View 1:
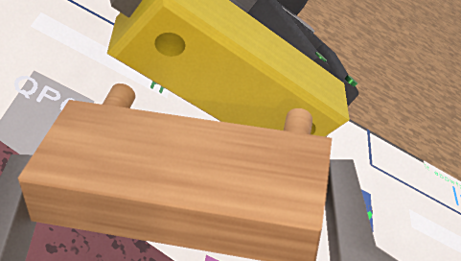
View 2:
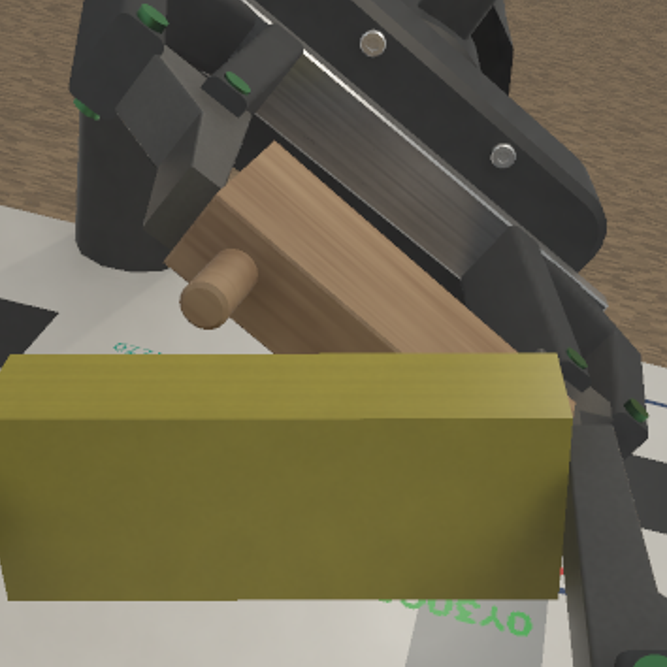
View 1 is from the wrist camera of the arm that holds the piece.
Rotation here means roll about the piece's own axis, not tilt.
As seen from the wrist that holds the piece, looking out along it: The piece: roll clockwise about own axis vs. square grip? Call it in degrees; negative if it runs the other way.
+2
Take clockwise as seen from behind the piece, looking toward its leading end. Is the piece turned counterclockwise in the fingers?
No
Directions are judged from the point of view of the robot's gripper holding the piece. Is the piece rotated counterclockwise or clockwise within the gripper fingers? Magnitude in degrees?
Clockwise, 2°
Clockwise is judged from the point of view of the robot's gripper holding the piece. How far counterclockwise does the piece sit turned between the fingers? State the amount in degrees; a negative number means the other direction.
-2
